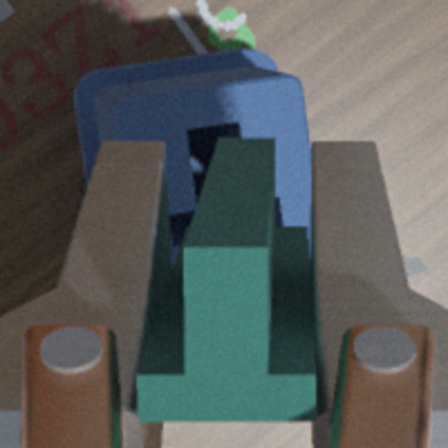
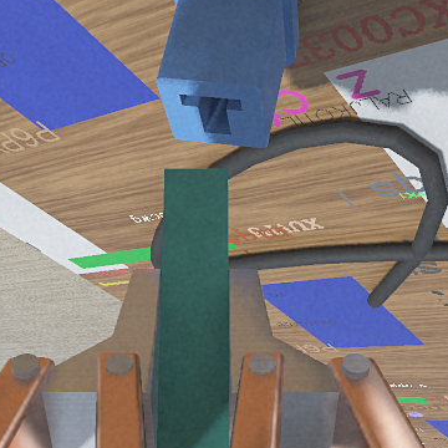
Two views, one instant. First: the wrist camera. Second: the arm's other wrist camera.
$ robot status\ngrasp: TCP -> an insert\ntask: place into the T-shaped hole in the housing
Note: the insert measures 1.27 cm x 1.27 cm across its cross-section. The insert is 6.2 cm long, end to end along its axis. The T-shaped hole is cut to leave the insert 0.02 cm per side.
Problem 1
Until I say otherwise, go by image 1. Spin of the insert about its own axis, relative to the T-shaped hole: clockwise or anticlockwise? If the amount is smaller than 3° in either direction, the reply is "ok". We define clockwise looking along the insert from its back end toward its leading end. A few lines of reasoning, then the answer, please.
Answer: Across its leading end, its midline runs from [186, 198] to [307, 198]
Matched to the T-shaped hole, that would run from [187, 206] to [307, 190]
So it's rolled about 7° clockwise
=> clockwise
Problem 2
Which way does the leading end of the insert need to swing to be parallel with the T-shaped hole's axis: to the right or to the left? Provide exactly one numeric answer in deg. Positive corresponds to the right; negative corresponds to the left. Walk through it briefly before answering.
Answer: Leading end at [247, 198]
50 mm back along its center line: [231, 299]
If it were straight, that would be at [361, 270]
The difference has a component of 126.8 px to the left
At about 12.71 px/mm, that's 126.8 / 12.71 = 10.0 mm
Its back end leans asin(10.0 / 50) = 12° that way, so its leading end points to the right
=> -12
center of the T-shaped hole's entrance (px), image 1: [220, 182]
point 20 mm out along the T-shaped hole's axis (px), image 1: [252, 202]
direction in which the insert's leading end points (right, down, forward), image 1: [0.00, -0.21, 0.98]
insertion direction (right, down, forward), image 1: [-0.20, -0.16, 0.97]
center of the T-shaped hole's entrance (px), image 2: [213, 115]
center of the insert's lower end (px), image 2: [197, 185]
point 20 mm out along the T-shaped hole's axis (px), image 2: [194, 197]
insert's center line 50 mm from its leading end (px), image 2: [194, 420]
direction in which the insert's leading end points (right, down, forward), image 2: [0.00, -0.93, 0.36]
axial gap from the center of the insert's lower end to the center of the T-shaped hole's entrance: 17.1 mm
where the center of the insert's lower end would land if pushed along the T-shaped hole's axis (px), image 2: [213, 116]
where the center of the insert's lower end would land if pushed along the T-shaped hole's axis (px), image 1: [220, 181]
